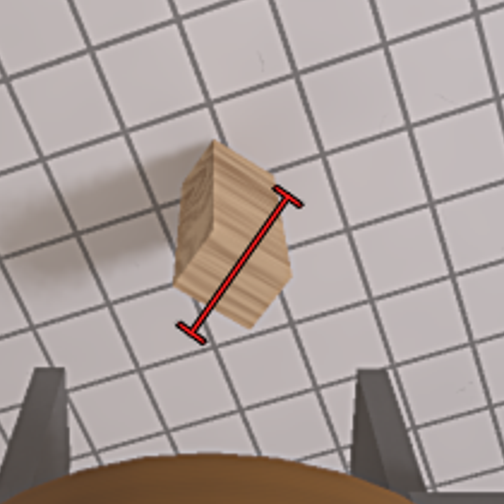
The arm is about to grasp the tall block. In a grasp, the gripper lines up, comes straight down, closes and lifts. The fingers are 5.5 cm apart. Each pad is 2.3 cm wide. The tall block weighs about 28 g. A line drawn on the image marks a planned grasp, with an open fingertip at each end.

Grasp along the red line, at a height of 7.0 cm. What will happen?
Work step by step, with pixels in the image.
Open fingertips: (191, 333) and (287, 196)
Way in: clear.
The fingers overlap it by 0.4 cm from their tips.
Width at the pads: 2.2 cm
Once gripped, the pads press on it head-on.
Weight: about 28 g
Center of mass: (229, 223), 0.1 cm horizontally from the middle of where it's gripped
The pads can hold that.
Answer: It's held firmly, and lifts cleanly.
